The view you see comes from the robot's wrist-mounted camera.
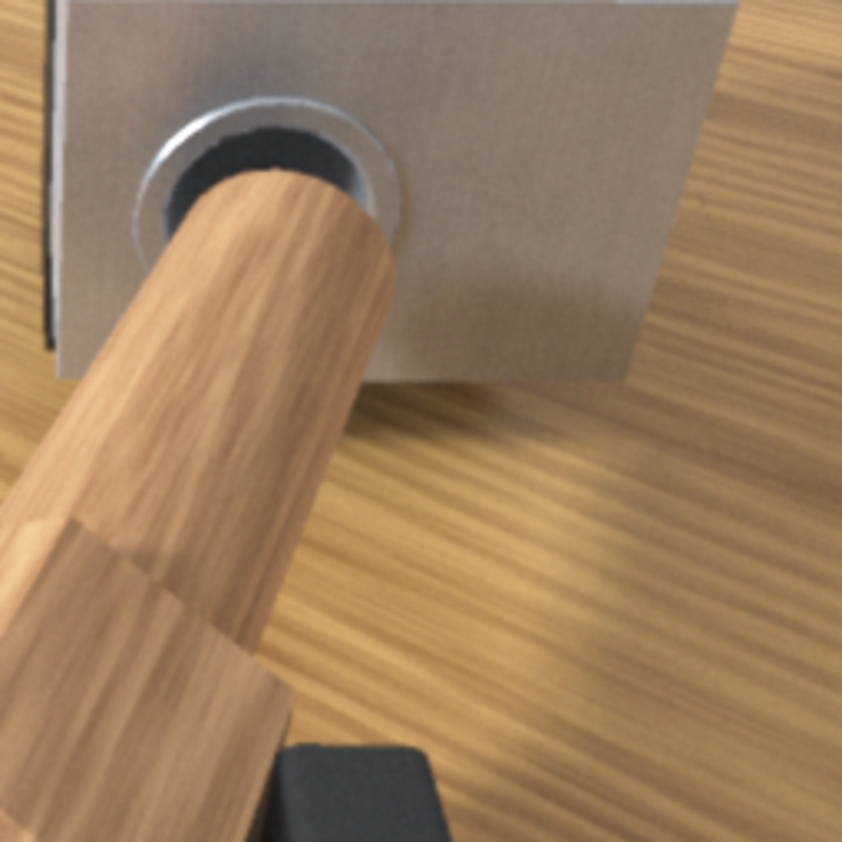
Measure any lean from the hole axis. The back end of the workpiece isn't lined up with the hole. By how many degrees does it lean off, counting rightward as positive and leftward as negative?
-23°
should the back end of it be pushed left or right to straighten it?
right
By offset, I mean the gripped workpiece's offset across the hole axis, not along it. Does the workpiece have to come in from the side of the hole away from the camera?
No
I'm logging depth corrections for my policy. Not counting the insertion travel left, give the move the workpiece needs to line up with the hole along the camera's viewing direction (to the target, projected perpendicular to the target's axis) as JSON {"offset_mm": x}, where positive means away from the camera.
{"offset_mm": 4.0}
